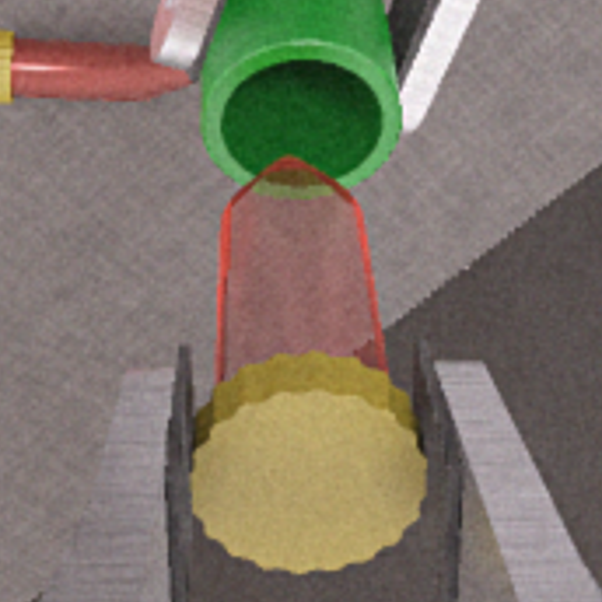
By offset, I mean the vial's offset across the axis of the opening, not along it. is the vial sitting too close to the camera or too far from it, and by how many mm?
too far from the camera, 5.5 mm
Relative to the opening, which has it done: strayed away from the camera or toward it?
away
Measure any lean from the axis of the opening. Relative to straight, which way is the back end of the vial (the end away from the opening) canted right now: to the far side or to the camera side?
Camera side
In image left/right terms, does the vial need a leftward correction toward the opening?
No
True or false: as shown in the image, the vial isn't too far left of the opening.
False
